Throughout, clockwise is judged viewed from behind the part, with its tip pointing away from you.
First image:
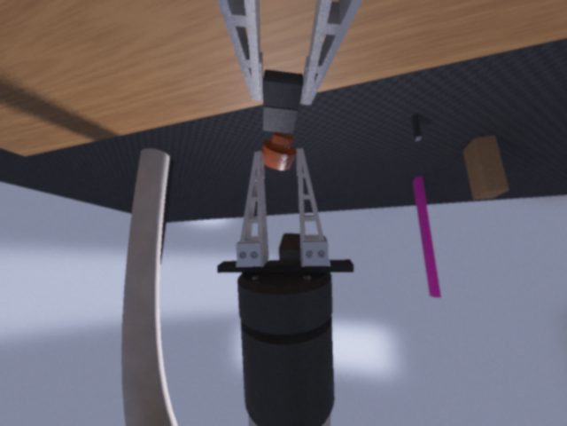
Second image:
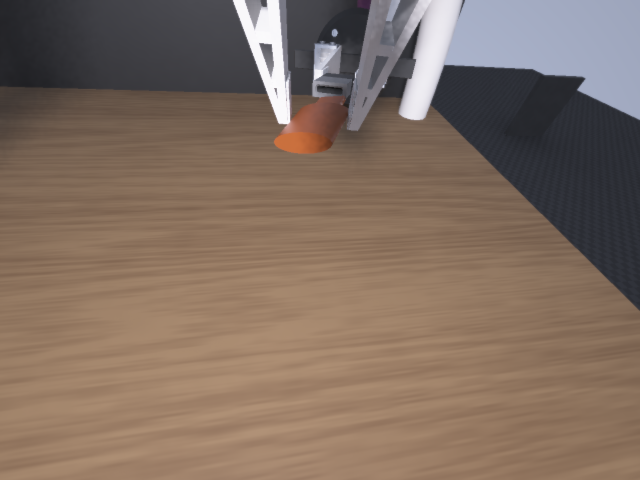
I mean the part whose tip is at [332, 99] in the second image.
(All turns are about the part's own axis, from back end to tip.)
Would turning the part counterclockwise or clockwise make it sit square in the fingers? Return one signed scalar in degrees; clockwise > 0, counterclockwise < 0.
14
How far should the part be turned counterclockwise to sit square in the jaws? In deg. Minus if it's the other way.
-14
